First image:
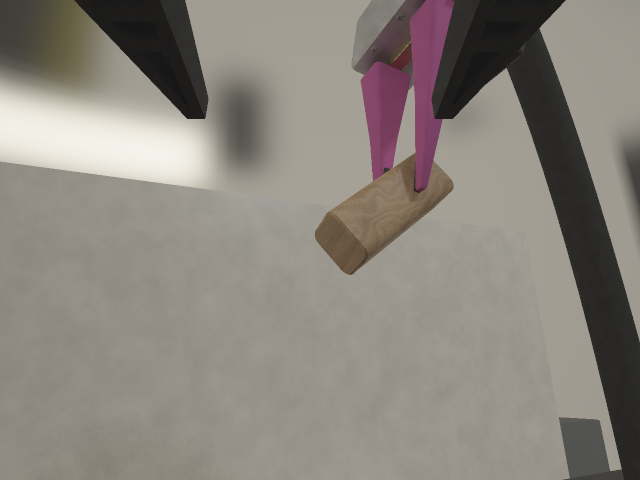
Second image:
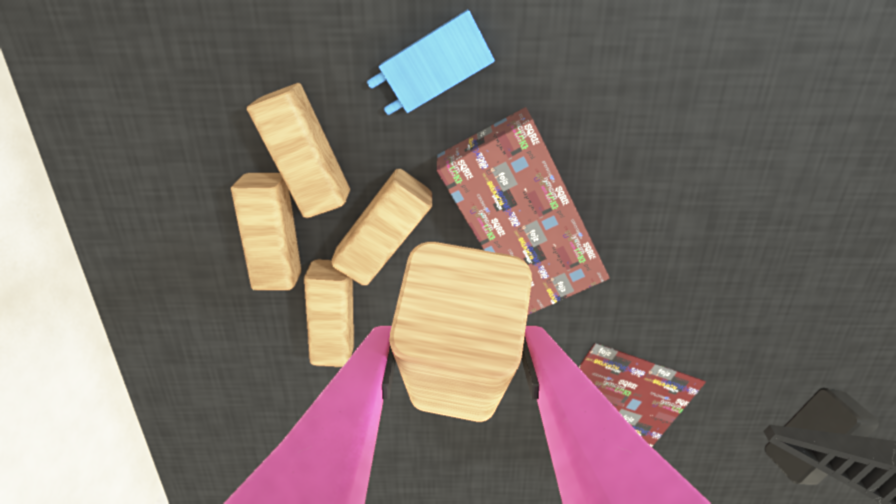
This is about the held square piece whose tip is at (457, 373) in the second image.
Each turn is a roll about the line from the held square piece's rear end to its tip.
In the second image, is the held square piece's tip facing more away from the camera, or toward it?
Away

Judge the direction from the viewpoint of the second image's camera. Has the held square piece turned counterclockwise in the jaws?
No

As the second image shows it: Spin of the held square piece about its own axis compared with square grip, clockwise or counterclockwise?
Clockwise

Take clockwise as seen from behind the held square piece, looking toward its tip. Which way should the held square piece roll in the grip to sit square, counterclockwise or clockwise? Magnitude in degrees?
11° counterclockwise
